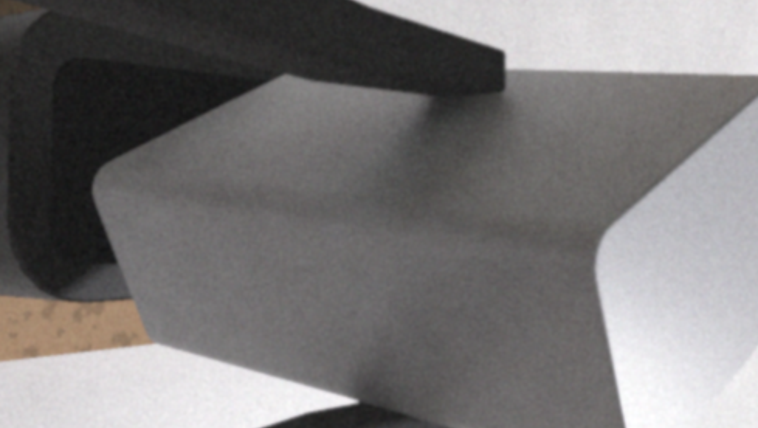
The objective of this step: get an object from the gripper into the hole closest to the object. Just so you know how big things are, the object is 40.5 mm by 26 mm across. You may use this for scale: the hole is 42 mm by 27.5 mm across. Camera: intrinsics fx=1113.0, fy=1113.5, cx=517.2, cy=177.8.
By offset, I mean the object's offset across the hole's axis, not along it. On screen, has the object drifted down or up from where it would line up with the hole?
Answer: Down
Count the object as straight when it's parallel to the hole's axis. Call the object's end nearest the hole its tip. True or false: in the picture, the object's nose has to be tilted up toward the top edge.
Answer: False
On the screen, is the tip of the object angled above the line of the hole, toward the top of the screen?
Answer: Yes
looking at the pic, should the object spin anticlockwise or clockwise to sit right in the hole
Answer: clockwise
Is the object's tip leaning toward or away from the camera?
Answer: It's leaning away from the camera.
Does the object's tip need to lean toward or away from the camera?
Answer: It needs to lean toward the camera.
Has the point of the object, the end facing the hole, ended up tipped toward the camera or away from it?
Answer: Away from it
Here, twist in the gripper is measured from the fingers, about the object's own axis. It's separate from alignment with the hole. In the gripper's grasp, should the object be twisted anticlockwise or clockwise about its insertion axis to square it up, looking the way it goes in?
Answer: Clockwise
